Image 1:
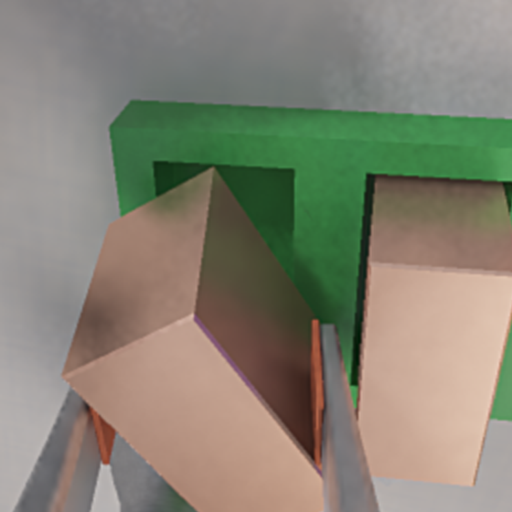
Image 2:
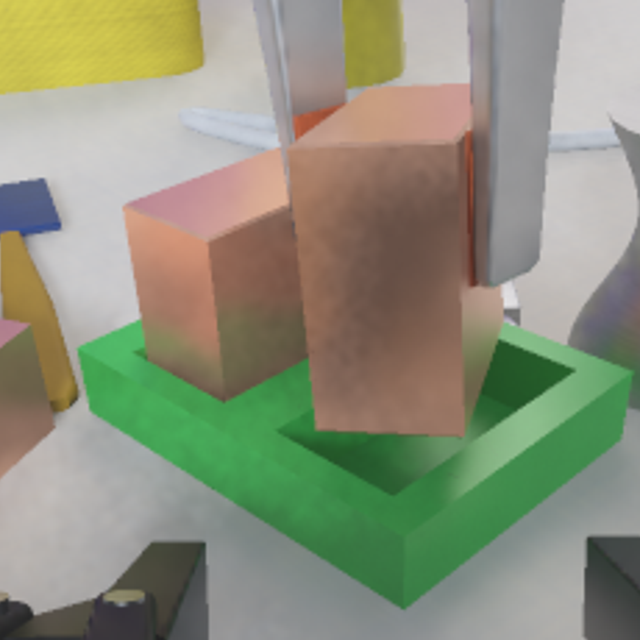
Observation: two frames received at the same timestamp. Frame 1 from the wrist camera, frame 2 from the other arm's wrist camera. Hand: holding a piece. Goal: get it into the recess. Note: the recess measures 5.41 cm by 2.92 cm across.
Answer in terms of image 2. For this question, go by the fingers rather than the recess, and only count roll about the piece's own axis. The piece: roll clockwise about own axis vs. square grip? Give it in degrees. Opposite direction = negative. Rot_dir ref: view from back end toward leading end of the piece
-30
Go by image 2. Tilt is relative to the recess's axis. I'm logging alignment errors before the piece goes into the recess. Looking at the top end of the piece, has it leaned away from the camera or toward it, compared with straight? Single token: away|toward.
away
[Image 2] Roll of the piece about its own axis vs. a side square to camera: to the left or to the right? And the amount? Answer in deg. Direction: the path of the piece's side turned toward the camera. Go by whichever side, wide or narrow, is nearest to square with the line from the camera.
Left, 12°
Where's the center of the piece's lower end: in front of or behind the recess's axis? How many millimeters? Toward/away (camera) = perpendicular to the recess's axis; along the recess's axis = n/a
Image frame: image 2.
In front, 1 mm
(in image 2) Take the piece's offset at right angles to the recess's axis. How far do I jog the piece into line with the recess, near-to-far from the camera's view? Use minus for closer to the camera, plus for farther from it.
+1 mm
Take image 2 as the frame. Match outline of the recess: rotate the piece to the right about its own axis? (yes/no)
No
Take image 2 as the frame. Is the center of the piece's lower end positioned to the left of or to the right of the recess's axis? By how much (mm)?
Left, 2 mm
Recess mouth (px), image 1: x=227, y=280
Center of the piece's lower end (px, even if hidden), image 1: x=228, y=285
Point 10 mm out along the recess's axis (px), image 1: x=219, y=304
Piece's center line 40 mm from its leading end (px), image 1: x=217, y=416
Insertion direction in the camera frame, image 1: [0.13, -0.60, 0.79]
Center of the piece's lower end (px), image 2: x=418, y=374
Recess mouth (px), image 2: x=430, y=399
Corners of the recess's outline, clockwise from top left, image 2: x=274, y=430, x=460, y=323, x=577, y=370, x=393, y=496
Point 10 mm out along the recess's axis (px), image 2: x=432, y=353
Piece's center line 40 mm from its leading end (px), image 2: x=407, y=154
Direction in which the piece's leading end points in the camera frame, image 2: [0.08, 0.87, 0.48]
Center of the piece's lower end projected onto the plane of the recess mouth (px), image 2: x=417, y=402
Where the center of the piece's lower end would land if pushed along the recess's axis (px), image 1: x=233, y=271
